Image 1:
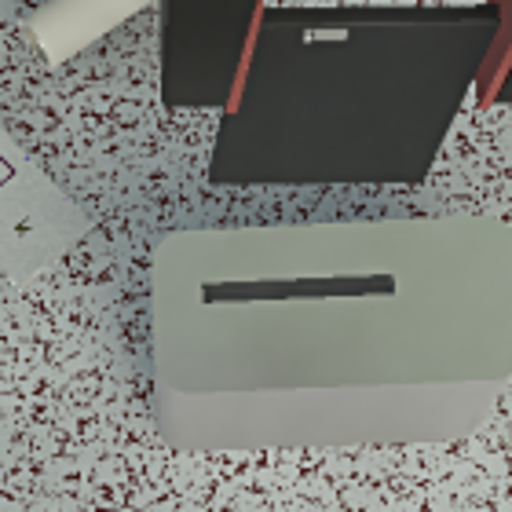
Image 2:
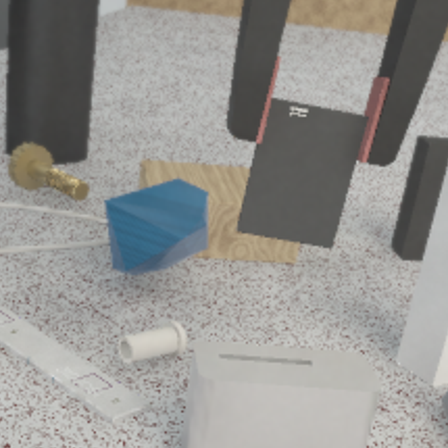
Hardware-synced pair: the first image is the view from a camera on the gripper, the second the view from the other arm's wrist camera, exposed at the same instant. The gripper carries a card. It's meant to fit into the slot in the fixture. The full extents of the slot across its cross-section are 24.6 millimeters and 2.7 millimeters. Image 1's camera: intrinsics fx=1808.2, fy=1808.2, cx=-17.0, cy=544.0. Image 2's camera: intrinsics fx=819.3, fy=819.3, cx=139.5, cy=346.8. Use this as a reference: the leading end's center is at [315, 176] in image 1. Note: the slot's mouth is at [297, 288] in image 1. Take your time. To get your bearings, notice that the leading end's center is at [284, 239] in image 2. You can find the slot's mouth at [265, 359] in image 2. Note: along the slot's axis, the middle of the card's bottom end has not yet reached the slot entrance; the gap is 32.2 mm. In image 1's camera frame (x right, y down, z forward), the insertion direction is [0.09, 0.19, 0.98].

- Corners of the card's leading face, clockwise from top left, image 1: [207, 169], [421, 166], [422, 183], [208, 186]
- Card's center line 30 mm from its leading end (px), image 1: [369, 26]
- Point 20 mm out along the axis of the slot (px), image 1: [311, 232]
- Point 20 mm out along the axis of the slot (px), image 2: [278, 288]
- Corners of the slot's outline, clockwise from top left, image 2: [218, 353], [311, 360], [313, 365], [219, 358]
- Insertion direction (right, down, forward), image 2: [-0.09, 0.89, 0.45]
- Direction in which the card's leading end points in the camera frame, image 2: [-0.18, 0.92, 0.36]
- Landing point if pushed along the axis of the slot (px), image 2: [262, 355]
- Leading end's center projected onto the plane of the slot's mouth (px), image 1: [293, 273]
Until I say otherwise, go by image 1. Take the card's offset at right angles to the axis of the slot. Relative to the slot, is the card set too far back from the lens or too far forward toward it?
Too far back from the lens, 2 mm.
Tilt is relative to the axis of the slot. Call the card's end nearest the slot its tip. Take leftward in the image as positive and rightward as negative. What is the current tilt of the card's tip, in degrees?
4°
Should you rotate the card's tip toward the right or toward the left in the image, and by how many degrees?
Toward the right, 4°
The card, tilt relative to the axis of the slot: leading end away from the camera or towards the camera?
Towards
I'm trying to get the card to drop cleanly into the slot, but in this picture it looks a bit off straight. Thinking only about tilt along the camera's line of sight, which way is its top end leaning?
Away from the camera
